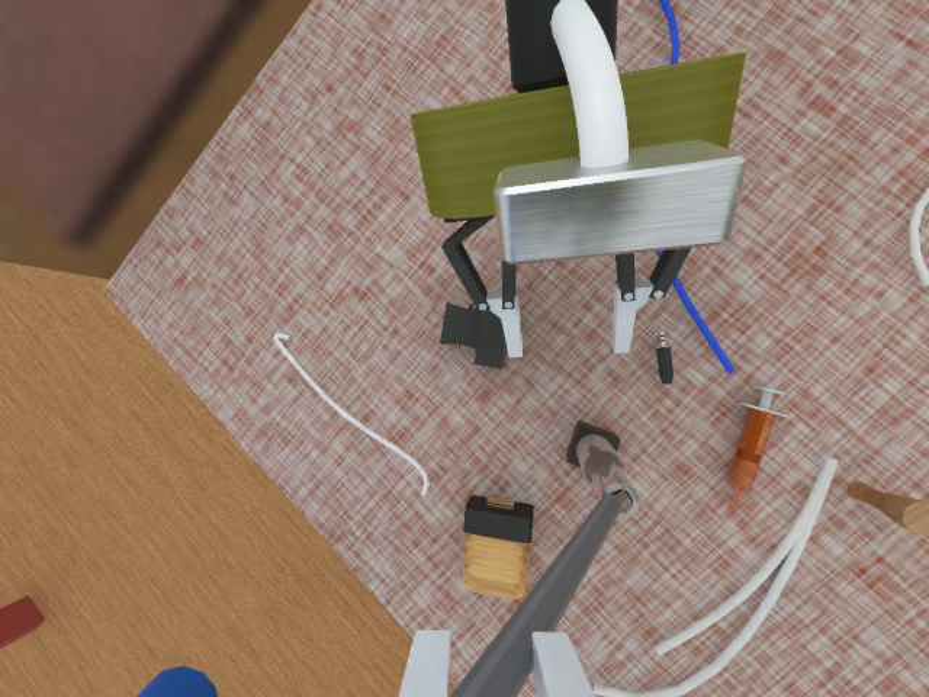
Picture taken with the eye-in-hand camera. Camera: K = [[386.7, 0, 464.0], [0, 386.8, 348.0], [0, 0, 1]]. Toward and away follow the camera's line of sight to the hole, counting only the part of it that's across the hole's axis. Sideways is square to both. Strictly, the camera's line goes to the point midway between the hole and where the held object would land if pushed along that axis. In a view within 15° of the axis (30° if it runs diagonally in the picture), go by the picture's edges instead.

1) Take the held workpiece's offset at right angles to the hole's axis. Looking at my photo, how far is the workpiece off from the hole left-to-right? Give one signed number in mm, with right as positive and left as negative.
-5.1 mm
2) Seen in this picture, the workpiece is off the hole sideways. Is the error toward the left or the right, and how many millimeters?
Toward the left, 5.1 mm
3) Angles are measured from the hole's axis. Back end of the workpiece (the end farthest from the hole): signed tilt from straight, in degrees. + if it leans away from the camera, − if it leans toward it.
-11°
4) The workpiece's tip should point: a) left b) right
a
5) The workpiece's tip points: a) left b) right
b
